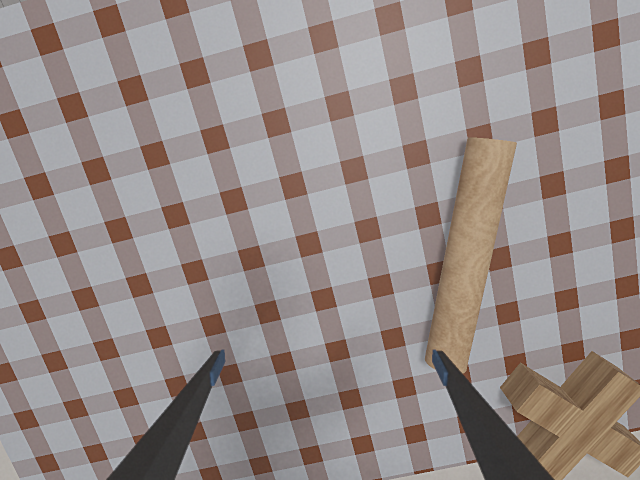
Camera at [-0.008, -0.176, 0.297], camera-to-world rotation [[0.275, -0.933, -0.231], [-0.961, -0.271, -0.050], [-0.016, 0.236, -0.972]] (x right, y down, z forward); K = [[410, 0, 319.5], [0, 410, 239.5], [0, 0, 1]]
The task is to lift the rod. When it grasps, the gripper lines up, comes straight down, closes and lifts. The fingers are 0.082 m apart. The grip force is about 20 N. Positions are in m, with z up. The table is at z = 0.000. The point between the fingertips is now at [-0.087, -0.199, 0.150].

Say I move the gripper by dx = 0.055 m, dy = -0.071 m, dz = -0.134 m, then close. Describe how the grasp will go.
It's held firmly, and lifts cleanly.

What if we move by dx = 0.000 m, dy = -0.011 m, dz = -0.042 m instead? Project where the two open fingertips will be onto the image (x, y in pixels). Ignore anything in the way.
[266, 317] and [431, 317]

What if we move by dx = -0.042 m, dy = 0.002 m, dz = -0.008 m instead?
[205, 427] and [391, 427]

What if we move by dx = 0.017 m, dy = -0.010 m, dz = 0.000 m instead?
[259, 323] and [470, 323]

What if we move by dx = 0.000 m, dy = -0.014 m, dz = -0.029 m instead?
[268, 331] and [444, 331]

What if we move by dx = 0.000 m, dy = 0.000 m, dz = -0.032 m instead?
[241, 320] and [414, 320]

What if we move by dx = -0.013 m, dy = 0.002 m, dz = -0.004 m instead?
[216, 376] and [414, 376]

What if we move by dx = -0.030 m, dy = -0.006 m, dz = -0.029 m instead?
[237, 383] and [407, 383]
